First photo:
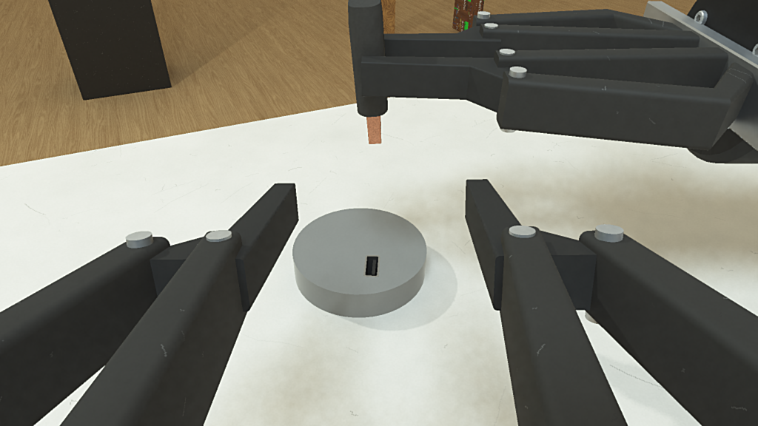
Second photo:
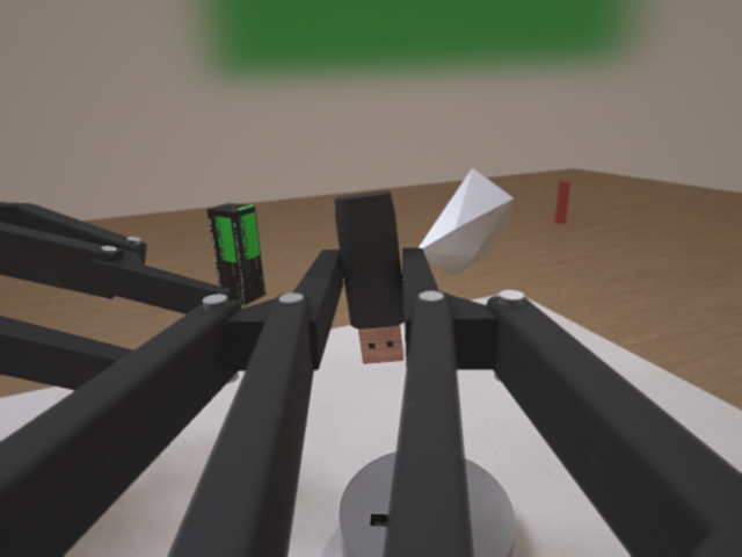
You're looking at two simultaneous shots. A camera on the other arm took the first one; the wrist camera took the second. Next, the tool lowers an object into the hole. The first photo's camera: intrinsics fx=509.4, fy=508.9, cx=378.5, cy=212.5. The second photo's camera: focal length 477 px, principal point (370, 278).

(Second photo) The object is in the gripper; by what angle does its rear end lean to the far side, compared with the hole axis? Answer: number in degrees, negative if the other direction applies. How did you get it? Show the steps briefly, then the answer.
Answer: If it were straight, the object would be seen about 60° from end-on
It's seen about 64° from end-on
Its rear end leans 64 - 60 = 4° to the far side, so its leading end points to the near side
Answer: 4
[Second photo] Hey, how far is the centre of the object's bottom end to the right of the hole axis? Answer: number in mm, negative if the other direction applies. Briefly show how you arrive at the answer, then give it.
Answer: Leading end at (383, 359), hole at (388, 520)
Gap along the axis ≈ 63.3 mm
Pushed straight in, it lands at (388, 523)
Its miss has a component of 0.3 px left
Scale that way ≈ 2.93 px/mm
Offset = 0.3 / 2.93 = 0.1 mm
Answer: -0.1
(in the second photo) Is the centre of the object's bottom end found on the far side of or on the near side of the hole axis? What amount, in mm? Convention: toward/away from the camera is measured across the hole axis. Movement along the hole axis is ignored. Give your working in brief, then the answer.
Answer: The second photo: leading end at (383, 359), hole at (388, 520)
The first photo: leading end at (375, 135), hole at (371, 265)
Let g be the gap along the axis, d the offset away from the second photo's camera, and s the offset to the right in the second photo
s ≈ -0.1 mm
In the second photo it looks 42.2 mm out along the axis: 0.68 g + 0.74 d = 42.2
In the first photo it looks 1.0 mm across the axis (right is positive): -1.0 d - 0.03 s = 1.0
Solving: g = 63.1 mm, d = -1.0 mm
Answer: 1.0 mm to the near side
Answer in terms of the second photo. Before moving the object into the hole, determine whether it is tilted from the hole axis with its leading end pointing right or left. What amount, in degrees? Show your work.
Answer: Leading end at (383, 359)
30 mm back along its center line: (371, 261)
If it were straight, that would be at (380, 262)
The difference has a component of 9.6 px left
At about 3.65 px/mm, that's 9.6 / 3.65 = 2.6 mm
Its rear end leans asin(2.6 / 30) = 5° that way, so its leading end points right
Answer: 5 degrees right
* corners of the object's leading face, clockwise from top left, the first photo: (369, 126), (381, 126), (381, 144), (368, 144)
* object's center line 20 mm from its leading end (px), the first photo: (371, 84)
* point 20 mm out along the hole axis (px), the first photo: (372, 229)
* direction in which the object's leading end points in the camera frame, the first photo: [0.06, 0.75, 0.66]
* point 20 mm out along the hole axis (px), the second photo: (387, 474)
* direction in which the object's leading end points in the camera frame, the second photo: [0.12, 0.95, 0.27]
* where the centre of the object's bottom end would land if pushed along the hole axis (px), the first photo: (374, 265)
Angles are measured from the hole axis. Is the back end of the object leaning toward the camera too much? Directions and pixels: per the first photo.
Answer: Yes
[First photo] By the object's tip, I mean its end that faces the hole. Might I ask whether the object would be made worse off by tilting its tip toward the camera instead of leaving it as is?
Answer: No
